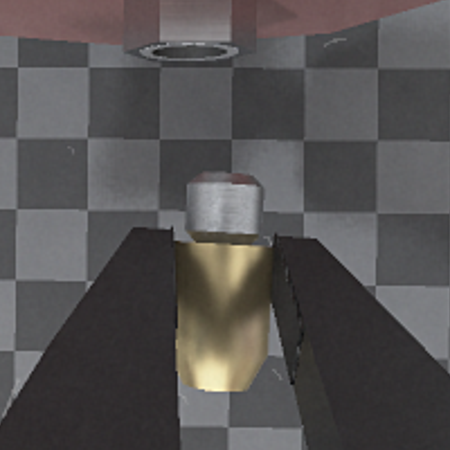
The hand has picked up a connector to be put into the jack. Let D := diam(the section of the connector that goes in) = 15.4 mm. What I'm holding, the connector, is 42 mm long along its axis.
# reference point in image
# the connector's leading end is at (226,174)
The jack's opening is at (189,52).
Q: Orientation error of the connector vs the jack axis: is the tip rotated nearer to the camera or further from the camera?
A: further
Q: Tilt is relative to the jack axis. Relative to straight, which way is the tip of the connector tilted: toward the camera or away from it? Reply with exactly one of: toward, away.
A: away
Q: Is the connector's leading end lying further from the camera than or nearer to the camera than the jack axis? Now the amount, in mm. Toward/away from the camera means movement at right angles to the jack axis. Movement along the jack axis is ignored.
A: Can't tell exactly from this view: somewhere between 12 mm nearer and 0 mm. I'd look again from closer, or from another side.
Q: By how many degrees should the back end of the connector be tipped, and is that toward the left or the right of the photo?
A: 2°, toward the right.
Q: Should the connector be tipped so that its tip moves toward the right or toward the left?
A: Its tip should move toward the left.
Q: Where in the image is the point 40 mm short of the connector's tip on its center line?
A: (215,373)
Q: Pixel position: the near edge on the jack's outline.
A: (188,45)
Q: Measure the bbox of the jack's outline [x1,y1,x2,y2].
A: [151, 45, 227, 58]
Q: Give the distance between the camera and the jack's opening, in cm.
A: 17.2 cm
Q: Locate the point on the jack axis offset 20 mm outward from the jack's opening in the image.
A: (188,147)
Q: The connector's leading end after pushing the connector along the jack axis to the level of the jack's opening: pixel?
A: (227,46)
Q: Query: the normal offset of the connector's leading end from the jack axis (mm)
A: 10 mm
